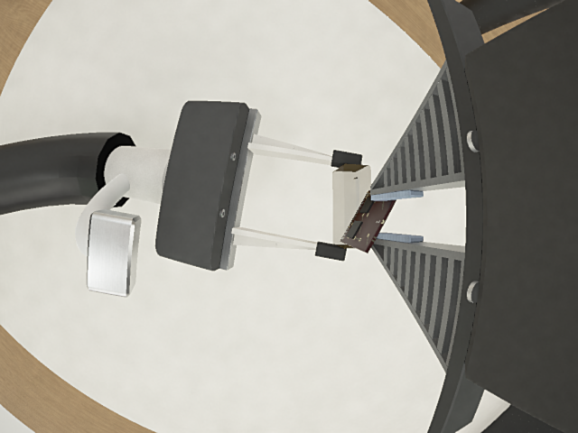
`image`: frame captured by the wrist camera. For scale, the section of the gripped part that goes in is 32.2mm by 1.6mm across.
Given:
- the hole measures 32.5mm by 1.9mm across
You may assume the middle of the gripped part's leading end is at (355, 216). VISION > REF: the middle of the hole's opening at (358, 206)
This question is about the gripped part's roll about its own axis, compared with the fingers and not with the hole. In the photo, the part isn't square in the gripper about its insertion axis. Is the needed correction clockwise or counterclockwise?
Counterclockwise
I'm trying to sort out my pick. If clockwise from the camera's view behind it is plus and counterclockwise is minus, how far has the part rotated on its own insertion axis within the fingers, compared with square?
30°
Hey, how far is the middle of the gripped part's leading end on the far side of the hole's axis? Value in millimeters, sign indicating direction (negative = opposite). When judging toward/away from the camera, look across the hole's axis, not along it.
-2.7
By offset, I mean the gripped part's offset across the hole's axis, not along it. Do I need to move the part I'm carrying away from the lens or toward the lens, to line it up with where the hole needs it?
I need to move it away from the lens.
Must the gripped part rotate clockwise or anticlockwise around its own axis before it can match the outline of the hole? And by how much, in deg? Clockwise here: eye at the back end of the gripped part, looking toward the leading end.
anticlockwise, 30°
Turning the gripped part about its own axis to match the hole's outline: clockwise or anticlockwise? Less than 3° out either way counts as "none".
anticlockwise
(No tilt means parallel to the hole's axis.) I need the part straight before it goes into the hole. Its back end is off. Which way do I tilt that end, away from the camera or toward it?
Away from the camera.
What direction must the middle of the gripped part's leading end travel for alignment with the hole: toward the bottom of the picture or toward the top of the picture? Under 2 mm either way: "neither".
up
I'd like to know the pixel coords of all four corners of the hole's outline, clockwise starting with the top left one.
(356, 177), (359, 177), (360, 235), (356, 235)
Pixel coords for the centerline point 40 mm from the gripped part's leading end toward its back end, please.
(382, 216)
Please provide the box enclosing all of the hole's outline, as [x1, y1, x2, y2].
[356, 177, 360, 235]
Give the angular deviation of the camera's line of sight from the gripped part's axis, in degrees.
16°
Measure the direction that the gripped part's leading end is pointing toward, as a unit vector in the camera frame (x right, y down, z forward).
[-0.03, -0.01, 1.00]
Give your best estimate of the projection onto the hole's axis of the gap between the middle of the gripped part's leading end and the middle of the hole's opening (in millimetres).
1.0 mm
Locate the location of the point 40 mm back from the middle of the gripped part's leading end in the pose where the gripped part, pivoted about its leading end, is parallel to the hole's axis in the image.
(389, 215)
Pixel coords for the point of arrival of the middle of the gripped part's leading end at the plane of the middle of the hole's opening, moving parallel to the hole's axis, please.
(354, 216)
